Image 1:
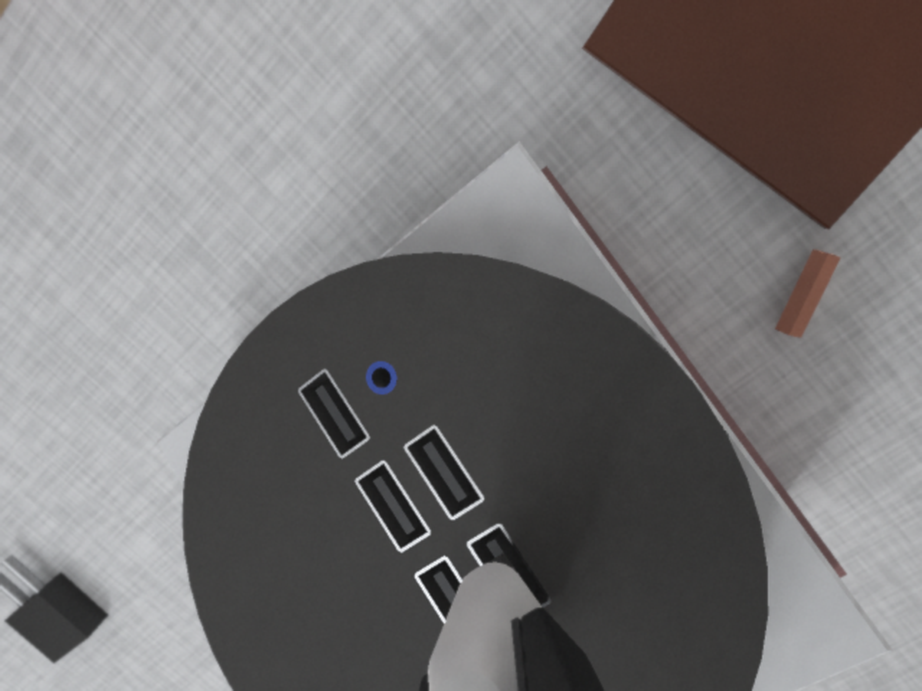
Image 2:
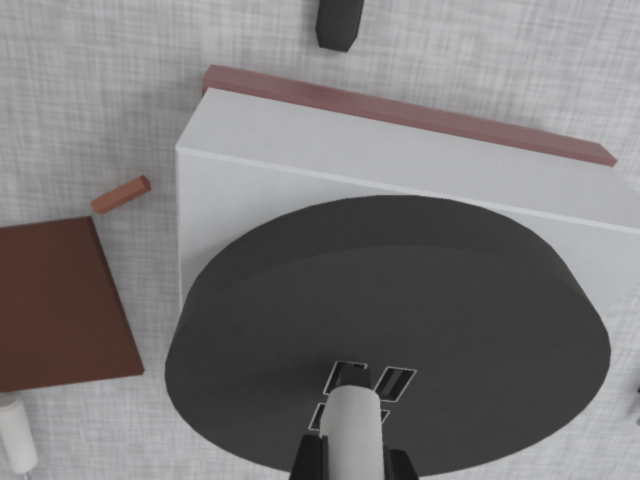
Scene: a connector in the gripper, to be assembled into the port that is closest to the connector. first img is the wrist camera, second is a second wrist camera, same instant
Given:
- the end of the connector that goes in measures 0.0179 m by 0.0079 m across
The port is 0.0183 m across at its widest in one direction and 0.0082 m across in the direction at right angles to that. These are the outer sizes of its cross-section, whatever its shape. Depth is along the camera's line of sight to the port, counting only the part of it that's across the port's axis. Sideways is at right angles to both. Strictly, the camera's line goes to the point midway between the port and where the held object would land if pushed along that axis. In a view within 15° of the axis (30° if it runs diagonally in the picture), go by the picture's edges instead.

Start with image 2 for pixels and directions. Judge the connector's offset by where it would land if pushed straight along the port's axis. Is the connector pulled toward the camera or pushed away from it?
pulled

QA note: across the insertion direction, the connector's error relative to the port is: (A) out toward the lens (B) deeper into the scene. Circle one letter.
A

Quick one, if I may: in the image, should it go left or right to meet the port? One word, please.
left

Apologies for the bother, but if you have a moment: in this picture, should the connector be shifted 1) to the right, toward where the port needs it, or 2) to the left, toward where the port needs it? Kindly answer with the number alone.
2

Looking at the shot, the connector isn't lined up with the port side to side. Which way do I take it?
Left

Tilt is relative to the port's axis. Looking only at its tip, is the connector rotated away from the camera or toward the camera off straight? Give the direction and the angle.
Away from the camera, 5.4°

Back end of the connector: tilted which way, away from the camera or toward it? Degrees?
Toward the camera, 5.4°

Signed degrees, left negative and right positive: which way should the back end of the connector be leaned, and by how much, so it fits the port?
+3.1°
